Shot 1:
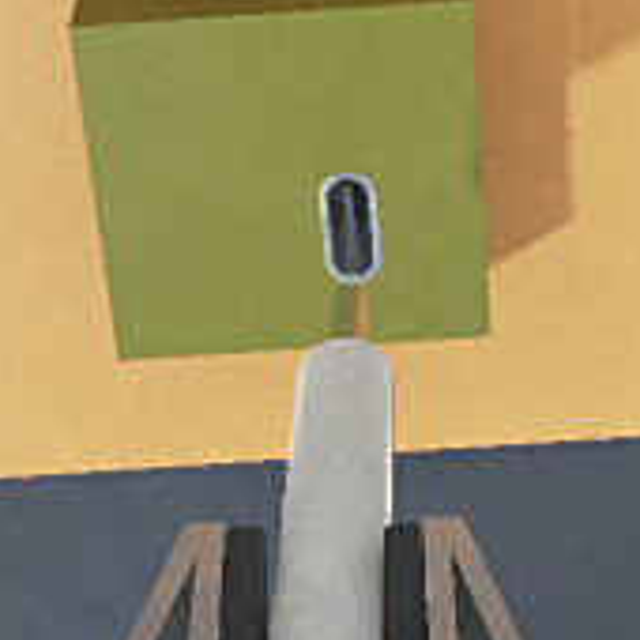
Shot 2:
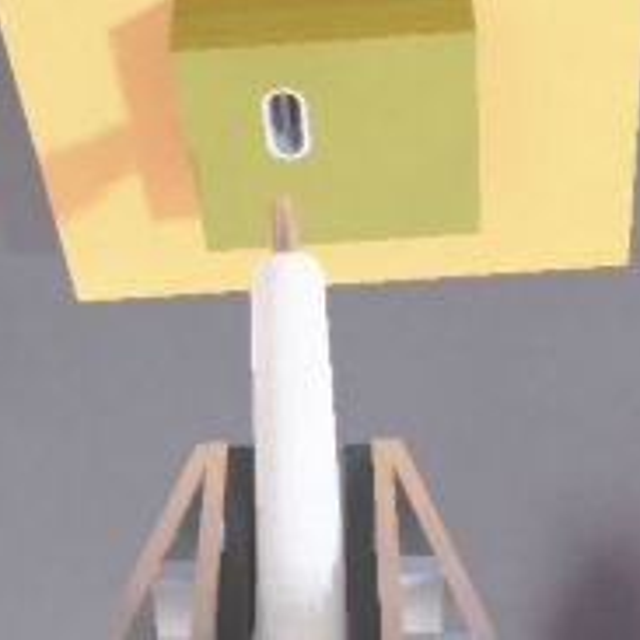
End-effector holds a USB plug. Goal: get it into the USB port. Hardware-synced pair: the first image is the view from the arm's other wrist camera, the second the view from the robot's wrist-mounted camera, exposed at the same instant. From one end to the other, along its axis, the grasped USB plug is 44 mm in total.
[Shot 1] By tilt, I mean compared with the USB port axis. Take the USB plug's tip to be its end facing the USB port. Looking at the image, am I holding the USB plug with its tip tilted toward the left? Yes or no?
No
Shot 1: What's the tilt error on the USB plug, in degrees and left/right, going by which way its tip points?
2° right
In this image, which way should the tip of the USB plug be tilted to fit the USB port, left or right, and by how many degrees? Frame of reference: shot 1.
Left, 2 degrees
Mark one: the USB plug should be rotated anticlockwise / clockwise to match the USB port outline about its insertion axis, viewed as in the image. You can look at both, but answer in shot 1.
anticlockwise
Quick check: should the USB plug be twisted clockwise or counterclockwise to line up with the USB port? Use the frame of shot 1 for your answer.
counterclockwise
